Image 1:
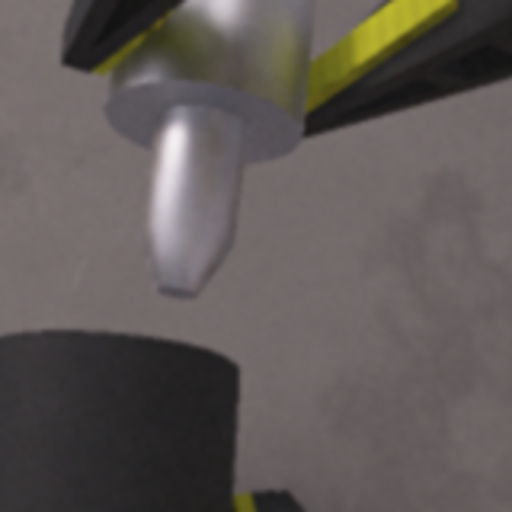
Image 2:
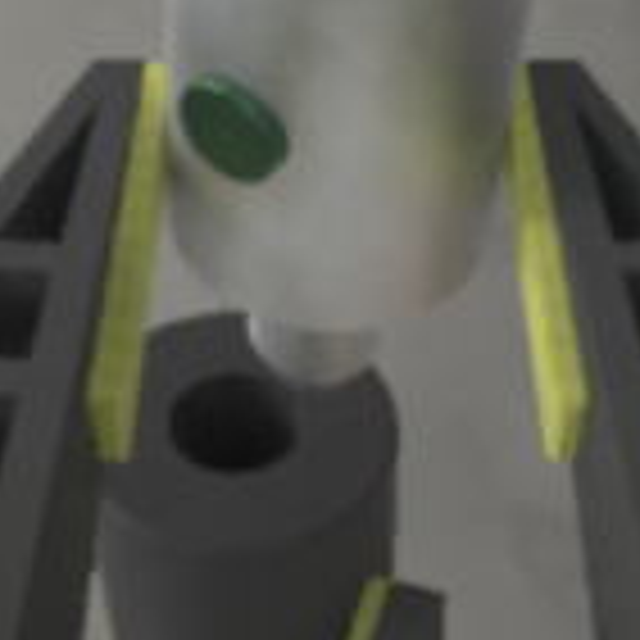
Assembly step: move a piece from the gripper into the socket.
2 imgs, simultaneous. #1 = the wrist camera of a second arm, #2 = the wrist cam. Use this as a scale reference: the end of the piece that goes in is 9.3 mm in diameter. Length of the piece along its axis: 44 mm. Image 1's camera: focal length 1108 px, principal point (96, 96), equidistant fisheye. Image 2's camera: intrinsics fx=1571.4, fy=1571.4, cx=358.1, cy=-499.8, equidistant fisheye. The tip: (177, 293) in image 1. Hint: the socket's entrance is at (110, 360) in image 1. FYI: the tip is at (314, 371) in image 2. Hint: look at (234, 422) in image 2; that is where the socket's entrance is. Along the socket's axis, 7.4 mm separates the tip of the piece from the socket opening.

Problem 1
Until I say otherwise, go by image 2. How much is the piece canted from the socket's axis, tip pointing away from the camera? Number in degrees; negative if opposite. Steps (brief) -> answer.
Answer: If it were straight, the piece would be seen about 40° from end-on
It's seen about 37° from end-on
Its back end leans 40 - 37 = 3° towards the camera, so its tip points away from the camera
Final answer: +3
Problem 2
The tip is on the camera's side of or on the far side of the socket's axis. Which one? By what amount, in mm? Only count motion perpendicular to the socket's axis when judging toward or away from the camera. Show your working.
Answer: Image 2: tip at (314, 371), socket at (234, 422)
Image 1: tip at (177, 293), socket at (110, 360)
Let g be the gap along the axis, d the offset away from image 2's camera, and s the offset to the right in image 2
s ≈ 5.8 mm
In image 2 it looks 3.3 mm out along the axis: 0.62 g + 0.78 d - 0.03 s = 3.3
In image 1 it looks 6.9 mm out along the axis: 0.98 g - 0.18 d - 0.1 s = 6.9
Solving: g = 7.4 mm, d = -1.4 mm
Final answer: camera's side, 1.4 mm
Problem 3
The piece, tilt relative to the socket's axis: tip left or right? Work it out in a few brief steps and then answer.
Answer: Tip at (314, 371)
30 mm back along its center line: (342, 60)
If it were straight, that would be at (306, 41)
The difference has a component of 34.4 px right
At about 17.42 px/mm, that's 34.4 / 17.42 = 2.0 mm
Its back end leans asin(2.0 / 30) = 4° that way, so its tip points left
Final answer: left
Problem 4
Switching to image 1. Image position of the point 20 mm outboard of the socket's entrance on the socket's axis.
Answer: (127, 158)
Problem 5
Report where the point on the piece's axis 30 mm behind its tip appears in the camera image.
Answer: (218, 16)
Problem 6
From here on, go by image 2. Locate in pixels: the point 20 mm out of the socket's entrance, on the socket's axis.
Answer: (220, 236)
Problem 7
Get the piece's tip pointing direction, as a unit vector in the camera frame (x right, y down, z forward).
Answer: [-0.07, 0.93, 0.36]
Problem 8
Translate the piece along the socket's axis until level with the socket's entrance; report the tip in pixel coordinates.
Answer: (316, 434)
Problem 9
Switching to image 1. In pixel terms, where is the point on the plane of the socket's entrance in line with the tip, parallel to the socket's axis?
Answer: (172, 369)
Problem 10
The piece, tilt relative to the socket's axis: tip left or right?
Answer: left
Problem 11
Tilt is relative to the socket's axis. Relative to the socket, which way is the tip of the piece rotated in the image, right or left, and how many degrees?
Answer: Left, 5 degrees
